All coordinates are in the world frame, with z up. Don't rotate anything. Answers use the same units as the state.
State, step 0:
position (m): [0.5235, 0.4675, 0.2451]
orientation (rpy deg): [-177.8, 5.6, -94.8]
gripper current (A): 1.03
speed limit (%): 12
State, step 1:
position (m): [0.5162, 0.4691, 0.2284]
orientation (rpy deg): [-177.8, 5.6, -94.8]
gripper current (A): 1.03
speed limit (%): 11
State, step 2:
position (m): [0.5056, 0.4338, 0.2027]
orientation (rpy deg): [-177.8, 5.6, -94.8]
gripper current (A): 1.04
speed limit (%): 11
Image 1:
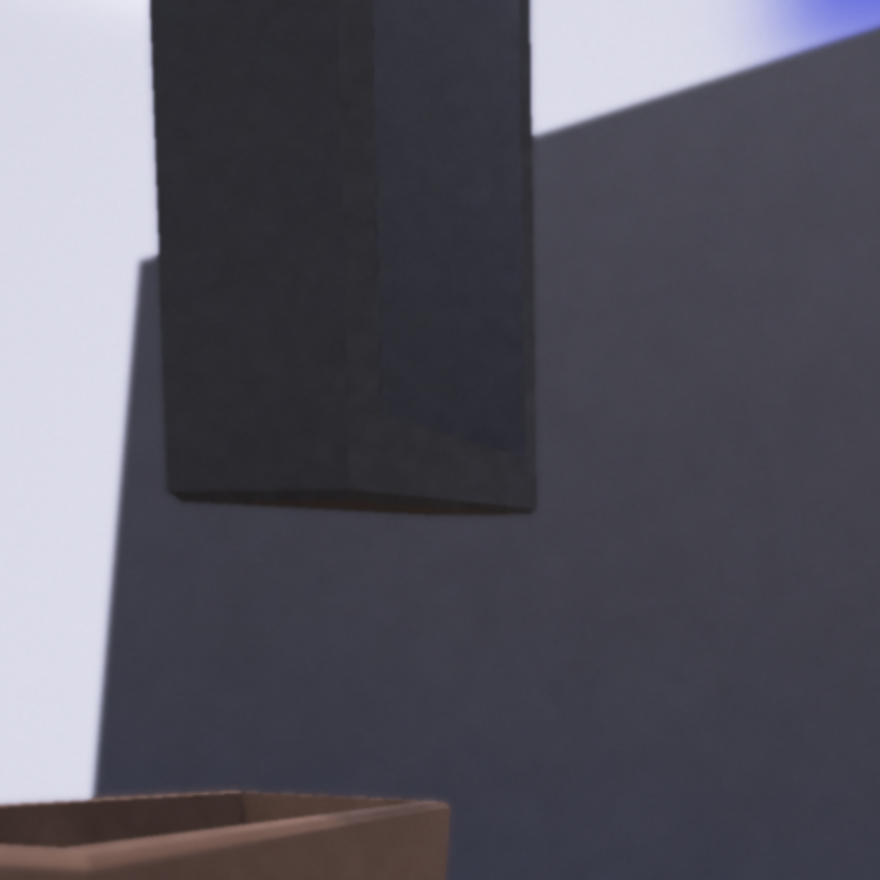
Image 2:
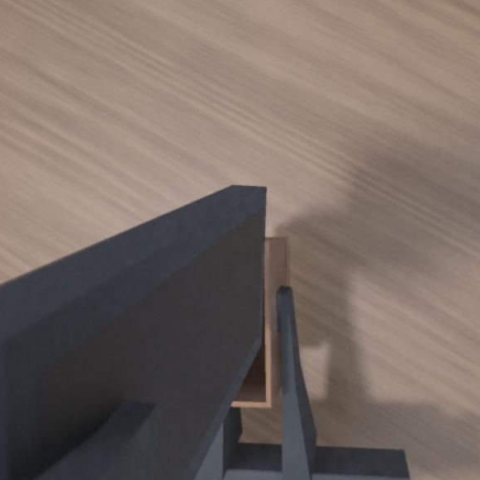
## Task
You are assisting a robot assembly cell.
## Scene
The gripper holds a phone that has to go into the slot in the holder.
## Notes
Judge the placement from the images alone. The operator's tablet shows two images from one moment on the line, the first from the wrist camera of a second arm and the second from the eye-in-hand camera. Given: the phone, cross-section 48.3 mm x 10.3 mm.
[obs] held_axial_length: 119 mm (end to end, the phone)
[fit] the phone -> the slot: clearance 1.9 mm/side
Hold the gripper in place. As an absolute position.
[0.5056, 0.4338, 0.2027]

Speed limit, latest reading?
11%

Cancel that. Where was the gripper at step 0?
[0.5235, 0.4675, 0.2451]

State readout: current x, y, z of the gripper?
[0.5056, 0.4338, 0.2027]
